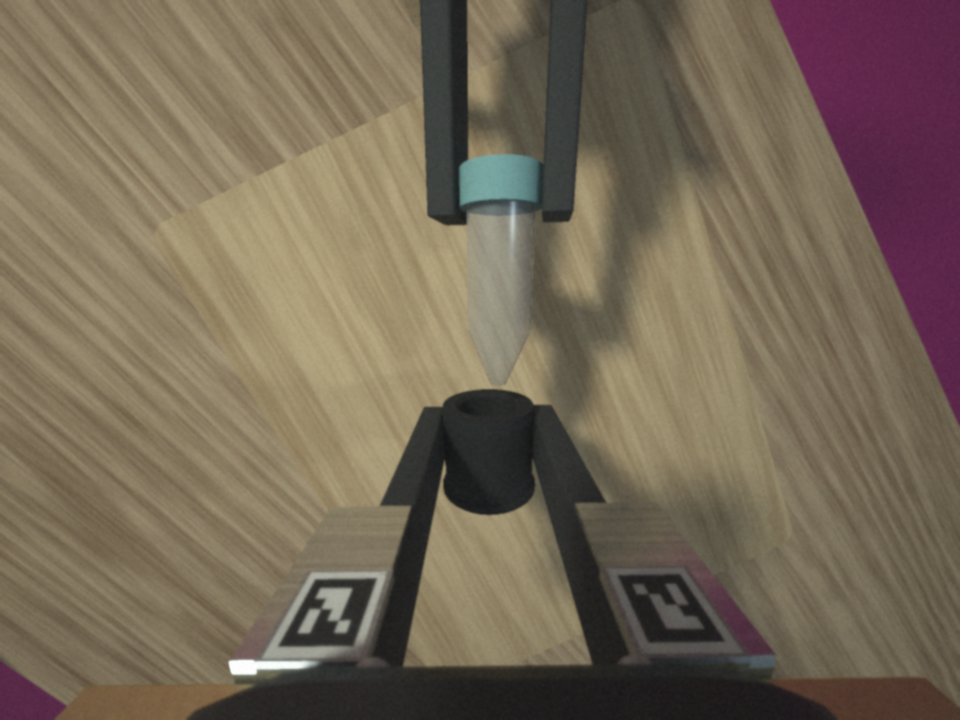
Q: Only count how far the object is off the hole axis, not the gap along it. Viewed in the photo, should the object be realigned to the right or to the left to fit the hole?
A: Left
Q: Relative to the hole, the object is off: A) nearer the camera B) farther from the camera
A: A
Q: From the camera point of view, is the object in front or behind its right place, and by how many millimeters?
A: In front, 5.3 mm
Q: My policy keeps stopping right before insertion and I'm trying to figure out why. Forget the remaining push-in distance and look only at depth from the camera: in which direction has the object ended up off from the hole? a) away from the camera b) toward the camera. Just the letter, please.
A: b
